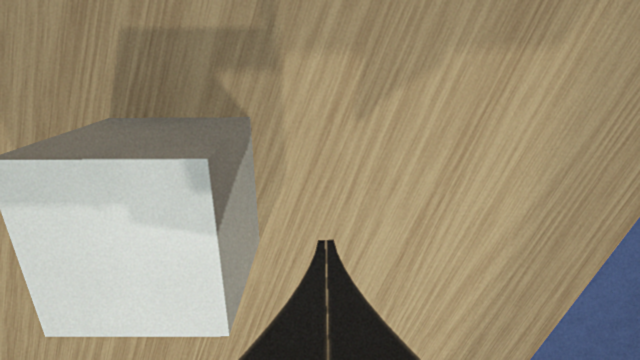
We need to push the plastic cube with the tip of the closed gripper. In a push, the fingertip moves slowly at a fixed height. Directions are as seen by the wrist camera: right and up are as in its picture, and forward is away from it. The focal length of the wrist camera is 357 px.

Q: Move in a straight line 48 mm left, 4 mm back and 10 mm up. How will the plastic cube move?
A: It slides, and turns counterclockwise by about 15° (seen from above).
